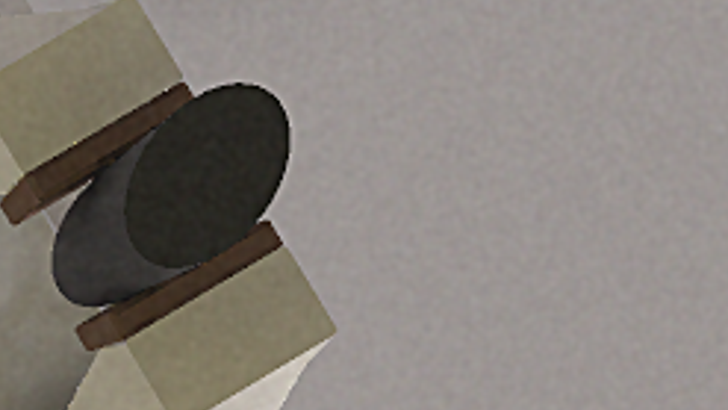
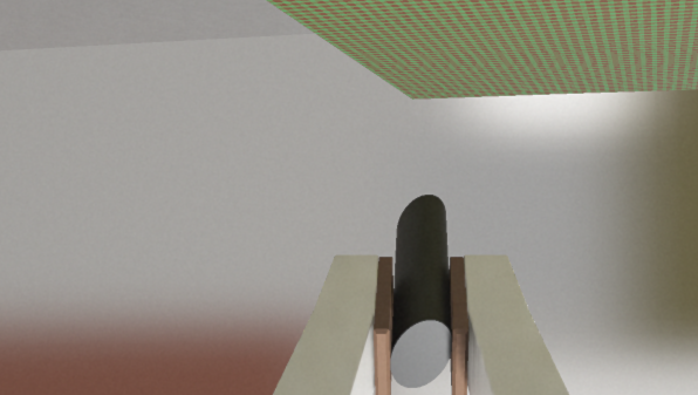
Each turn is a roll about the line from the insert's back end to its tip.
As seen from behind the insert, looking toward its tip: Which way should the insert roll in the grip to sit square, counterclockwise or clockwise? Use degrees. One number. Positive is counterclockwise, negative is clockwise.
22
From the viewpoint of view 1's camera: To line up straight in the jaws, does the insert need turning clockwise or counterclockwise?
Clockwise
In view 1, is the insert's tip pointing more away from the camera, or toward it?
Toward
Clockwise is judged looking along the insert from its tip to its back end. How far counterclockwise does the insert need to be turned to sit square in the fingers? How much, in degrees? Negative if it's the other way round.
-22
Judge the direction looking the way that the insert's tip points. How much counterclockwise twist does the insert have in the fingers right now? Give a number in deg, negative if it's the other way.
-22
